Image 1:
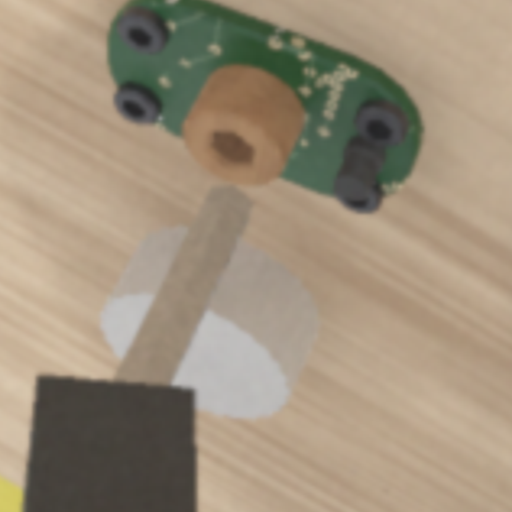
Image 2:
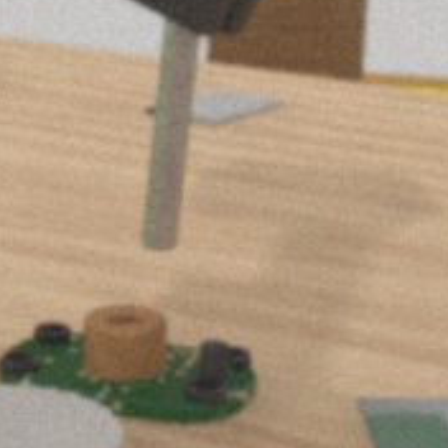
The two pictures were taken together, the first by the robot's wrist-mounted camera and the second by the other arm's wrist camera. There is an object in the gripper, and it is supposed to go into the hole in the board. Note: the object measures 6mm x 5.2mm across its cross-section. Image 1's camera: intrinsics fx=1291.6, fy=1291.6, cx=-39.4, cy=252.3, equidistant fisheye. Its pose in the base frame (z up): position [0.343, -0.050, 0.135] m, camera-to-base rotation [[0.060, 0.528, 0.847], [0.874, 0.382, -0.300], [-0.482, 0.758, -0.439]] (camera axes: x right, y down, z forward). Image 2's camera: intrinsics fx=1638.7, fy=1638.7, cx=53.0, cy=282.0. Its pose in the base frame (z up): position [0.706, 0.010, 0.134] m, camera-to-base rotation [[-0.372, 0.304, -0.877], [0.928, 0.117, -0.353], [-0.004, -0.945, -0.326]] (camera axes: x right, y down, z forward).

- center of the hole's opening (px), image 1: x=230, y=151
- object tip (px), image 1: x=231, y=201
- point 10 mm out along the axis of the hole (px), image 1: x=199, y=211
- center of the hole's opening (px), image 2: x=125, y=317
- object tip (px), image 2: x=158, y=248
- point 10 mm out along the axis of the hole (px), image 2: x=125, y=258
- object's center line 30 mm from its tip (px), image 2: x=178, y=62
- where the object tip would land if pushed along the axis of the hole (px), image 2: x=157, y=309
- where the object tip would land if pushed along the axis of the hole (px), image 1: x=264, y=135
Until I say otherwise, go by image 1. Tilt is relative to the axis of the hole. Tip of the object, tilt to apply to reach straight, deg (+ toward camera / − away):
10°
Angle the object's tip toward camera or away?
toward
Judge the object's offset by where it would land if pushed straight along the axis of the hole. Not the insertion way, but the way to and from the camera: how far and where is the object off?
5.9 mm too close to the camera
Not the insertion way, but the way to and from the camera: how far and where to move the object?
5.9 mm farther from the camera
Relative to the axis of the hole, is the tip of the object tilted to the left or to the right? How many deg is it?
left, 1°
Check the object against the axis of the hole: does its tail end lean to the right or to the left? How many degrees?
right, 1°
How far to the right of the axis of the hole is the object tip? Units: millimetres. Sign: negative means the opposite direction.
2.7
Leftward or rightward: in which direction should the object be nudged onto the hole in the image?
Leftward
